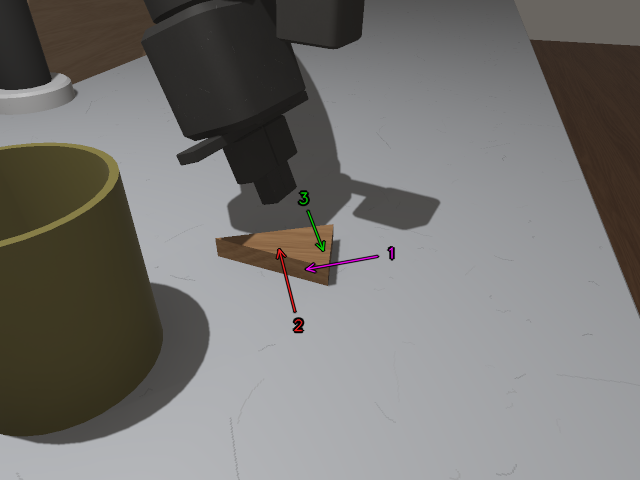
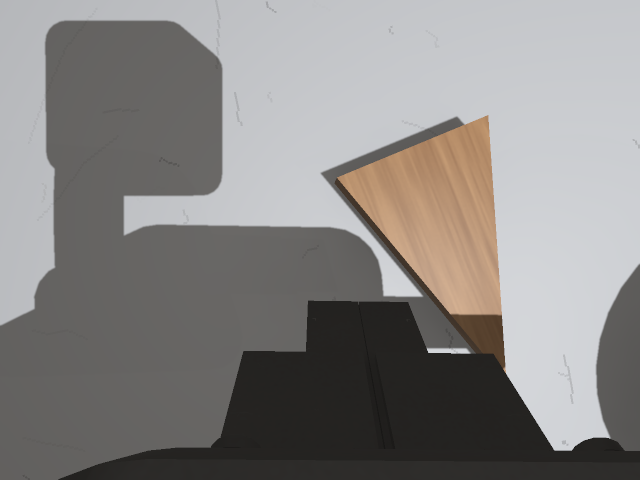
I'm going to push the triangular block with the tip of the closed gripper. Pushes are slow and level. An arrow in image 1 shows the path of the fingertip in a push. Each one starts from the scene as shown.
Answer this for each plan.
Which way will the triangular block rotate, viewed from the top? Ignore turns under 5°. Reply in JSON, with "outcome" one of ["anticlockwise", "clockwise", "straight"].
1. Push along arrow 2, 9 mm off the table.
{"outcome": "clockwise"}
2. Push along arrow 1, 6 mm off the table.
{"outcome": "clockwise"}
